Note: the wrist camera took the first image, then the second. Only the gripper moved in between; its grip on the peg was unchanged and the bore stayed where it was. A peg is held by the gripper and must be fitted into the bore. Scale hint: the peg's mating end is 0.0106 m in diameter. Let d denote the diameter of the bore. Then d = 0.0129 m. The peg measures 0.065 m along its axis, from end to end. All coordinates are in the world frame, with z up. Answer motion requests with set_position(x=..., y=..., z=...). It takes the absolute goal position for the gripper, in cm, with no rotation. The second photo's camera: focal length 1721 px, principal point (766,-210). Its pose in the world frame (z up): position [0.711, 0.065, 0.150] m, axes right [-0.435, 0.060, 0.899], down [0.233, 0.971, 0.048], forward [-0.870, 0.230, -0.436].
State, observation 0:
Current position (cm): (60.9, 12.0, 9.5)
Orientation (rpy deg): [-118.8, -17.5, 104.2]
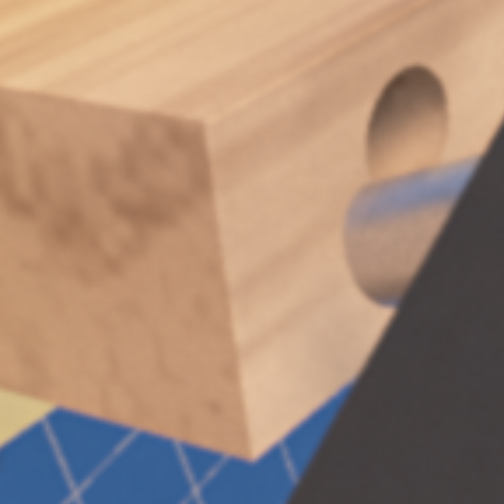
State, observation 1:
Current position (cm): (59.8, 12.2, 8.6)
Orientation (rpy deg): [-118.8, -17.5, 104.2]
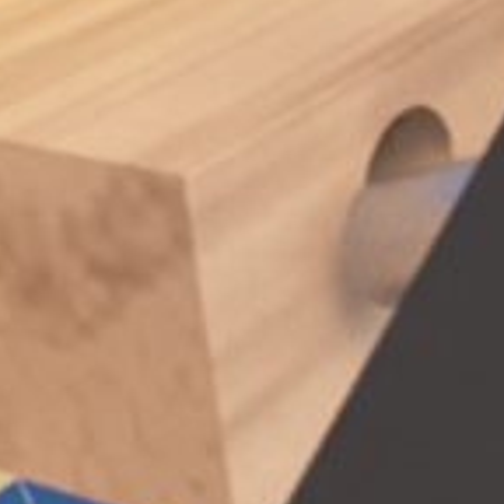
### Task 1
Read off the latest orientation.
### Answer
[-118.8, -17.5, 104.2]
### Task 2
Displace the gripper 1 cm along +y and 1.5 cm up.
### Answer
set_position(x=59.8, y=13.2, z=10.1)
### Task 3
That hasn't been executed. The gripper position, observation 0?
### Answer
(60.9, 12.0, 9.5)
